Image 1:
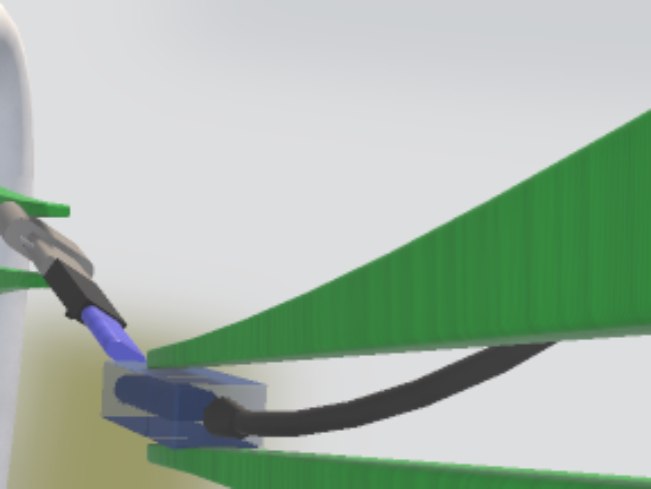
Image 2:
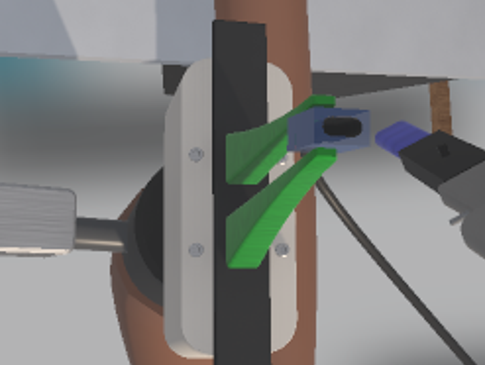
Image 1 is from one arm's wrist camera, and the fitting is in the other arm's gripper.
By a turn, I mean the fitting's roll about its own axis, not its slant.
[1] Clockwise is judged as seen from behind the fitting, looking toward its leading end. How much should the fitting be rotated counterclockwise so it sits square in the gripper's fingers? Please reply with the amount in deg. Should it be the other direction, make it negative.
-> -29.9

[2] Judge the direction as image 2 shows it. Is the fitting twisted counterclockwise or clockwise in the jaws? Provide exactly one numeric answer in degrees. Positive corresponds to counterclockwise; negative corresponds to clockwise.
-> 29.9

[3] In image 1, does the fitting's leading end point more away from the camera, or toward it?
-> toward

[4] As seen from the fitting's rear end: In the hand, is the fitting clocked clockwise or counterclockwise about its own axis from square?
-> counterclockwise
